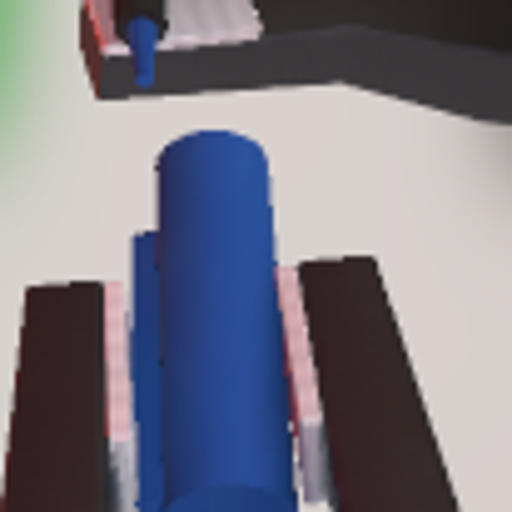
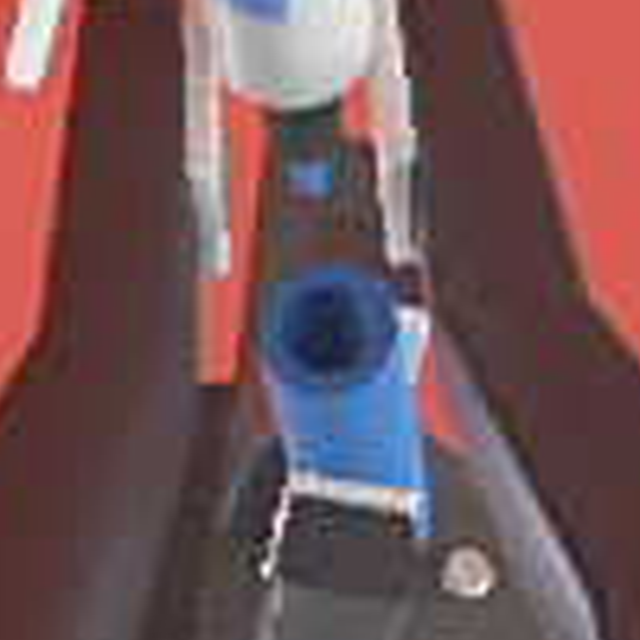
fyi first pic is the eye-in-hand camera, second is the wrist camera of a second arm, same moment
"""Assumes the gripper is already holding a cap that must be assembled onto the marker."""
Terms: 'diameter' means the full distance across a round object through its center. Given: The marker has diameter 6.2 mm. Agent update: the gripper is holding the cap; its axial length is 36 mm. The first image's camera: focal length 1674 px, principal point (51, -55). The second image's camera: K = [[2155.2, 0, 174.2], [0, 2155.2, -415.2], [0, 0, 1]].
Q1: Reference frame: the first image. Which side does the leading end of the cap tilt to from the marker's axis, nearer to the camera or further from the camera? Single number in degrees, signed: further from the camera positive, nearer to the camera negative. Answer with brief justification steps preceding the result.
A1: If it were straight, the cap would be seen about 50° from end-on
It's seen about 51° from end-on
Its rear end leans 51 - 50 = 1° further from the camera, so its leading end points nearer to the camera
Answer: -1

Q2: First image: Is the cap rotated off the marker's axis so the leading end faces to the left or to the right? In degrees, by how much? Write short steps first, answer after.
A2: Leading end at (211, 164)
30 mm back along its center line: (227, 451)
If it were straight, that would be at (242, 445)
The difference has a component of 15.4 px to the left
At about 12.11 px/mm, that's 15.4 / 12.11 = 1.3 mm
Its rear end leans asin(1.3 / 30) = 2° that way, so its leading end points to the right
Answer: 2 degrees right

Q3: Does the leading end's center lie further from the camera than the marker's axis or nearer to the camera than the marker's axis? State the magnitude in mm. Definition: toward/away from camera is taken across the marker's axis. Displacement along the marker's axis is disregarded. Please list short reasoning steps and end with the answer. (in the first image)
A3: The first image: leading end at (211, 164), marker at (145, 80)
The second image: leading end at (327, 327), marker at (311, 184)
Let g be the gap along the axis, d the offset away from the first image's camera, and s the offset to the right in the first image
s ≈ 5.7 mm
In the first image it looks 8.4 mm out along the axis: 0.73 g + 0.68 d - 0.02 s = 8.4
In the second image it looks -0.2 mm across the axis (right is positive): 0.98 d - 0.21 s = -0.2
Solving: g = 10.7 mm, d = 1.0 mm
Answer: 1.0 mm further

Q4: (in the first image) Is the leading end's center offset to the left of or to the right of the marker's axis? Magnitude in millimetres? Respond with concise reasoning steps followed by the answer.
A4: Leading end at (211, 164), marker at (145, 80)
Gap along the axis ≈ 10.6 mm
Pushed straight on, it lands at (202, 82)
Its miss has a component of 56.9 px to the right
Scale that way ≈ 9.97 px/mm
Offset = 56.9 / 9.97 = 5.7 mm
Answer: 5.7 mm right
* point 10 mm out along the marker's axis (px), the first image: (151, 157)
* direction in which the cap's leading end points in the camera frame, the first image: [0.02, -0.70, 0.72]
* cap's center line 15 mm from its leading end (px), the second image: (345, 410)
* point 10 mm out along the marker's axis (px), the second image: (320, 253)
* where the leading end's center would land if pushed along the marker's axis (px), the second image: (317, 256)
